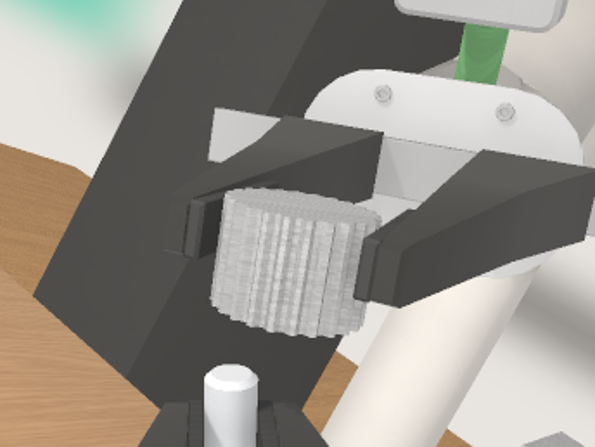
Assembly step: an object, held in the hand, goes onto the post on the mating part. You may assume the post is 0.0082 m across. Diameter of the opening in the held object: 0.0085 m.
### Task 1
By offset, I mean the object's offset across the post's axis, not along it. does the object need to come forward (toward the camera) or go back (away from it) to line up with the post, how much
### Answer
back, 1.2 mm
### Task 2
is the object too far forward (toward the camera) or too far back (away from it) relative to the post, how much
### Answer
too far forward, 1.2 mm
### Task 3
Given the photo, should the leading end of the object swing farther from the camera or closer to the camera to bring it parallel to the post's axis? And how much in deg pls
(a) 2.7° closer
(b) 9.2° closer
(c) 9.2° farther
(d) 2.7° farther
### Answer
d
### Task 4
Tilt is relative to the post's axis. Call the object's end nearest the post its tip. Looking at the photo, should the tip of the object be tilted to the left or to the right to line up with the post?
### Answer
To the right.
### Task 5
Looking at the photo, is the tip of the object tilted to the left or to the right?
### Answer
To the left.
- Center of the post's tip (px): (231, 373)
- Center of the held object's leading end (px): (286, 309)
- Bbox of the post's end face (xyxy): [211, 364, 252, 382]
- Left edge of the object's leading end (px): (216, 298)
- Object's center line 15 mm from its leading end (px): (302, 210)
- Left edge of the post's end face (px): (210, 372)
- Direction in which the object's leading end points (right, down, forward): [-0.14, 0.97, 0.20]
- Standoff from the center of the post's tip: 11.1 mm
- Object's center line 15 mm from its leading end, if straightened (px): (290, 210)
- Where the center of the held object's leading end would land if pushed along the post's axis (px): (283, 378)
